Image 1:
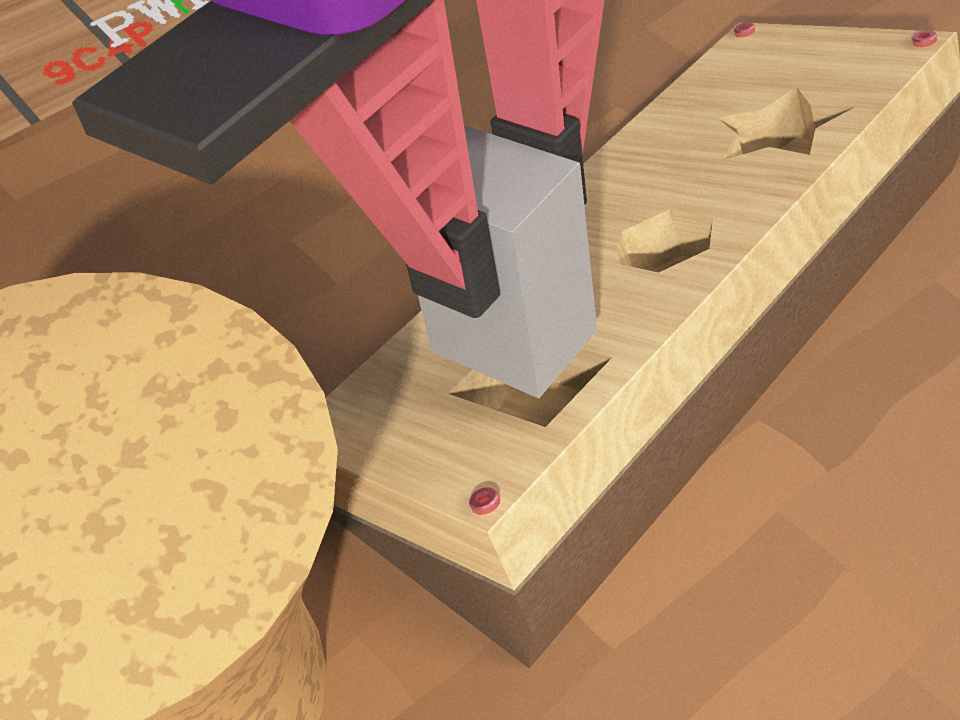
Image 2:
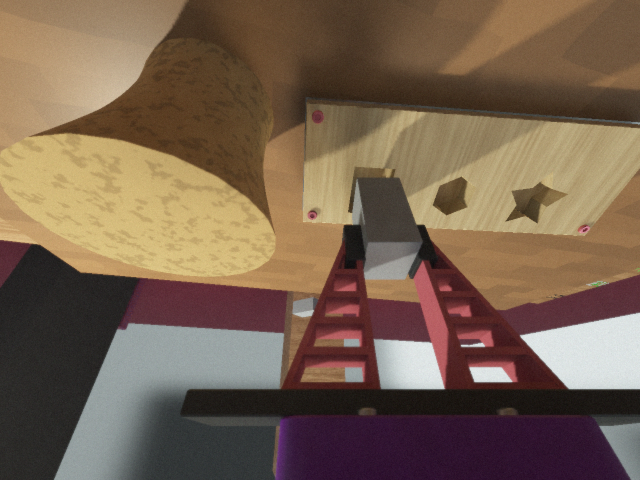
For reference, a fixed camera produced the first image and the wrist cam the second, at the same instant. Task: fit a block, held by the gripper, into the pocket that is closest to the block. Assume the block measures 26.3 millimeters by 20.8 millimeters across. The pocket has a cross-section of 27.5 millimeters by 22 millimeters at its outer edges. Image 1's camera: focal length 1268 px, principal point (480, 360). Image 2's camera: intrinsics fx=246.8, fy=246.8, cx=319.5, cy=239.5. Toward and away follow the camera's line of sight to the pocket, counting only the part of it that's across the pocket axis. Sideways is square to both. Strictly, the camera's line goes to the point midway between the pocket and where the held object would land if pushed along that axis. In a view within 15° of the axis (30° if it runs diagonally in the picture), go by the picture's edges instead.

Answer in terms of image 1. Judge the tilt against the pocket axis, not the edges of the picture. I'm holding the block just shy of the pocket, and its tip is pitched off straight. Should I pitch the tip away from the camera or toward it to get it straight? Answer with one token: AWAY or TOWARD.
TOWARD
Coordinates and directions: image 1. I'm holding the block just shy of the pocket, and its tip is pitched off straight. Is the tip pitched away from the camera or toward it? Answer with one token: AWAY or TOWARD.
AWAY
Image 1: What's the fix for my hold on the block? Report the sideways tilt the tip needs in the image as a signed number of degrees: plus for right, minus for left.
8°
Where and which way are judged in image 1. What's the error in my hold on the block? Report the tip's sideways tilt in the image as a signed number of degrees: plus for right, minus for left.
-8°
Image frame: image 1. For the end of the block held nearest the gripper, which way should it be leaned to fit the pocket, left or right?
left
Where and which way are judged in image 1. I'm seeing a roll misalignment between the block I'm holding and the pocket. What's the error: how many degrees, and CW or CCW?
4° CCW
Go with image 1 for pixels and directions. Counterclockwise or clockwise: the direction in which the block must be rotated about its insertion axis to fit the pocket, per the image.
clockwise
